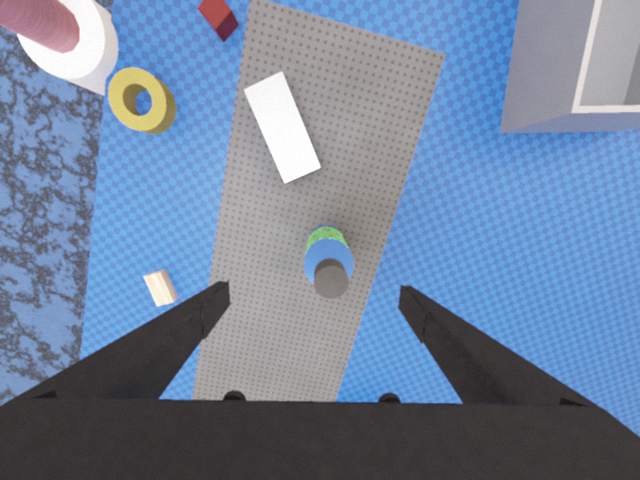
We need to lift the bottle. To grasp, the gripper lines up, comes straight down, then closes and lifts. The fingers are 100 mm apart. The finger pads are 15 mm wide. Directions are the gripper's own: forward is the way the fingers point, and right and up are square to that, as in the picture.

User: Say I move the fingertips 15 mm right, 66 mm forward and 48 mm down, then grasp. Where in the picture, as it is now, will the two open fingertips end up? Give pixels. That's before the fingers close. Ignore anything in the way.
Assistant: (275, 308) and (384, 310)

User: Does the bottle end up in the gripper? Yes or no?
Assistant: No
